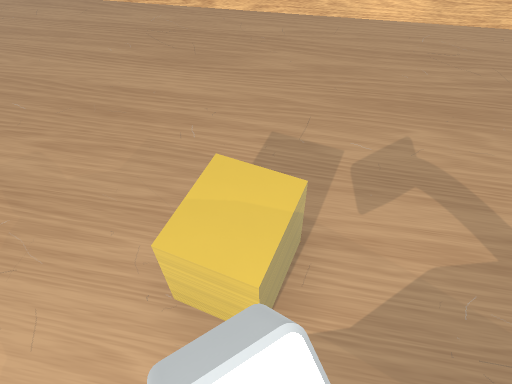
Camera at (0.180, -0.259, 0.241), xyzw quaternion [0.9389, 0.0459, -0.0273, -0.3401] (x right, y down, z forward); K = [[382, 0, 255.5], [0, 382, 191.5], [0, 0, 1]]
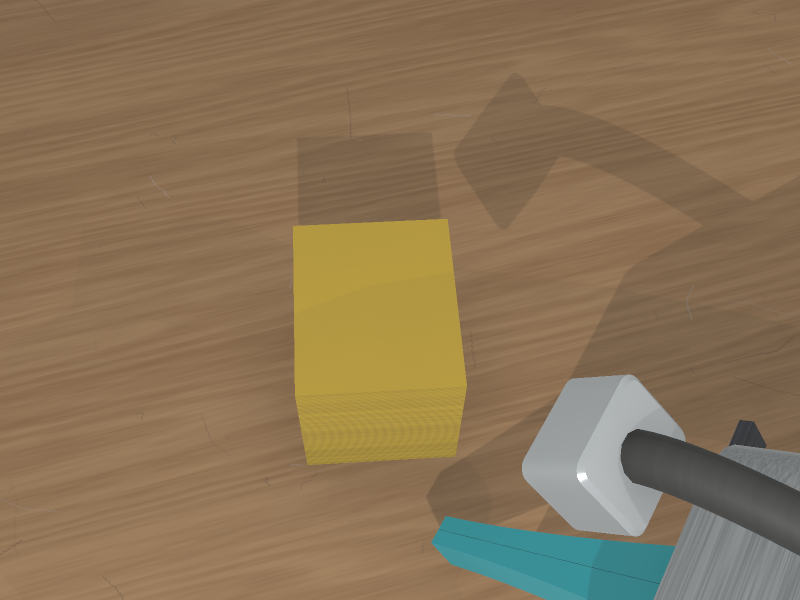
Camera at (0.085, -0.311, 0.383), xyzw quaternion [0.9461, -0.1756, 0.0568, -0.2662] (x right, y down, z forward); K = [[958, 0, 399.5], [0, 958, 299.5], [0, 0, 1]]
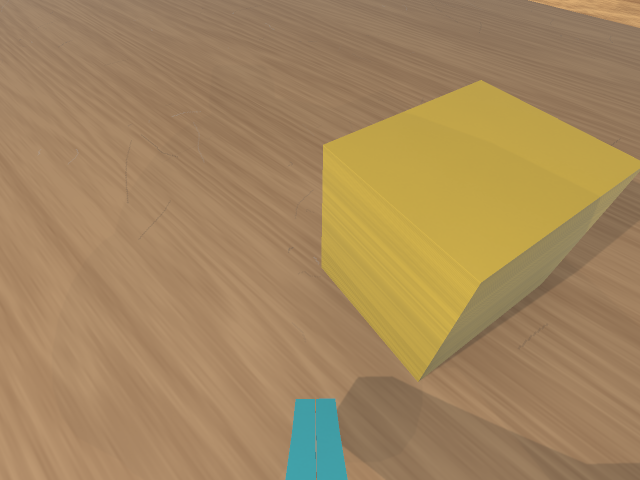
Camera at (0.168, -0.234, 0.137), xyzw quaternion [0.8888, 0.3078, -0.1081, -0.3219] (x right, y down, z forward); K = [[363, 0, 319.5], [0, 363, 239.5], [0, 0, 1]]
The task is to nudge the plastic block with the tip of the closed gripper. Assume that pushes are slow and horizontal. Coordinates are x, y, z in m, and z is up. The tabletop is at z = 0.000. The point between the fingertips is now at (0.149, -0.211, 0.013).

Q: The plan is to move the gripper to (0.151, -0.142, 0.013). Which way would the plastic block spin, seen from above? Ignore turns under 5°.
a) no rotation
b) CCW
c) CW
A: a

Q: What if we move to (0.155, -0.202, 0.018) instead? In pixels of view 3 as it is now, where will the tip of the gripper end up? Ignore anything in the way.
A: (350, 402)

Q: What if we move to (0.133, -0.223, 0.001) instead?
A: (256, 427)

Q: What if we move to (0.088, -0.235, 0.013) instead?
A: (134, 359)

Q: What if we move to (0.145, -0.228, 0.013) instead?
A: (269, 456)

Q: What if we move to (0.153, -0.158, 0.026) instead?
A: (418, 288)

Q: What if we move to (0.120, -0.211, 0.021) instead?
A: (245, 352)
